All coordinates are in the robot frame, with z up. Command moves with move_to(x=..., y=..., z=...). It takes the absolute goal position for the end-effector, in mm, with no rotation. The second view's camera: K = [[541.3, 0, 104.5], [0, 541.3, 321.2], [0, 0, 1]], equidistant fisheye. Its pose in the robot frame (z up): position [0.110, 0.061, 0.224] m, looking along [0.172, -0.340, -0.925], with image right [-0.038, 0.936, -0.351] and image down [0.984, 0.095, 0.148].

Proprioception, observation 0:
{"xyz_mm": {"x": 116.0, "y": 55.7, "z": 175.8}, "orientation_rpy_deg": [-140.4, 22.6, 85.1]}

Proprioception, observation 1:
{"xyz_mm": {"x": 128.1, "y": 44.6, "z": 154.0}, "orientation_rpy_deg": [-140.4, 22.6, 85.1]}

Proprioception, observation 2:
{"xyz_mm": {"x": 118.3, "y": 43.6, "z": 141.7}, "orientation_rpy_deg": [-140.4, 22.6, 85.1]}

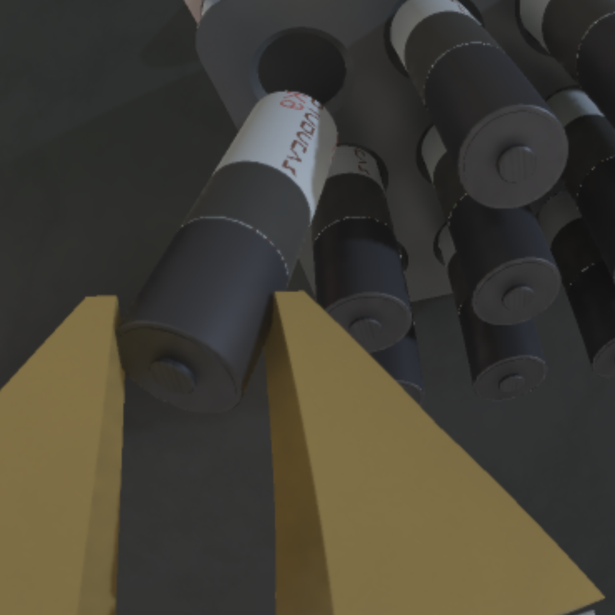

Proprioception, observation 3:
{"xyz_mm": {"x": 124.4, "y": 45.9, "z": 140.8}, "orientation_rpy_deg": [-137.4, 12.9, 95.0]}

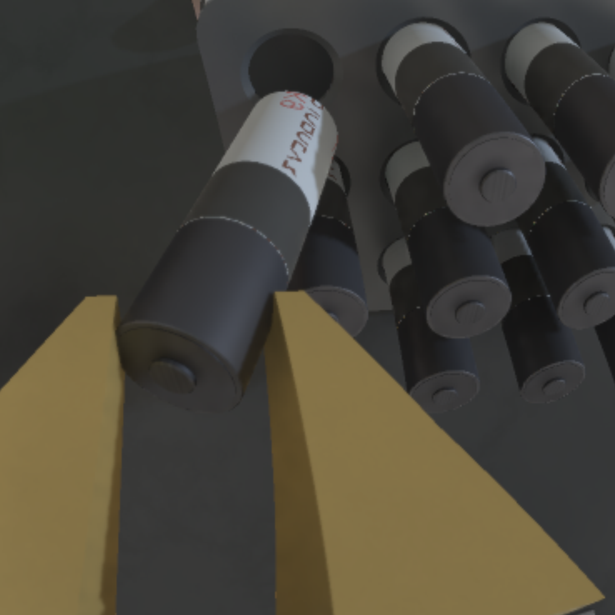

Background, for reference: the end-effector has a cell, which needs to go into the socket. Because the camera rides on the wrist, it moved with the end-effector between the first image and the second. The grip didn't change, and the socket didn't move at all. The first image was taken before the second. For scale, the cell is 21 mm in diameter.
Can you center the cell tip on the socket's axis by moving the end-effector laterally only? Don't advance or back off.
move_to(x=119.6, y=47.2, z=144.9)
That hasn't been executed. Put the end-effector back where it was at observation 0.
move_to(x=116.0, y=55.7, z=175.8)
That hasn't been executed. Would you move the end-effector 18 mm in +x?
move_to(x=142.4, y=45.9, z=140.8)
